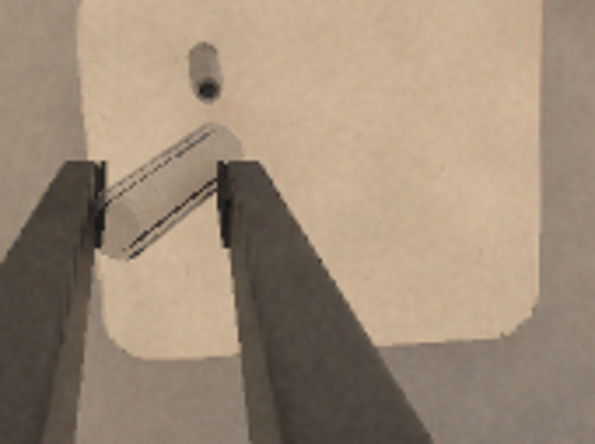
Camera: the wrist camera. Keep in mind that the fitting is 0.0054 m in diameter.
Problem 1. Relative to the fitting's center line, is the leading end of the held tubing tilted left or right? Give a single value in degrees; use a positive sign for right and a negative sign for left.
25
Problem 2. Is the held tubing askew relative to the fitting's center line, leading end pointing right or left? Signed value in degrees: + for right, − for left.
25
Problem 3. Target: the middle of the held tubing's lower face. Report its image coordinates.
(216, 152)
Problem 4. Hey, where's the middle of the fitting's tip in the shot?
(207, 90)
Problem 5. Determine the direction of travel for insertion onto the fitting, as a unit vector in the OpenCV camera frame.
[0.00, -0.29, 0.96]
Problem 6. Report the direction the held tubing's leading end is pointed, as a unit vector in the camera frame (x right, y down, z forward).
[0.42, -0.27, 0.87]
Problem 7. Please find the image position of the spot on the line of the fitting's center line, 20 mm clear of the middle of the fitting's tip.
(212, 127)
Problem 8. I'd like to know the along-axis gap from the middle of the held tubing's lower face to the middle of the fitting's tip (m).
0.0309 m
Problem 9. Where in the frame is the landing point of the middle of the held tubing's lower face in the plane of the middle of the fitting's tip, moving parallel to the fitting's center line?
(208, 90)
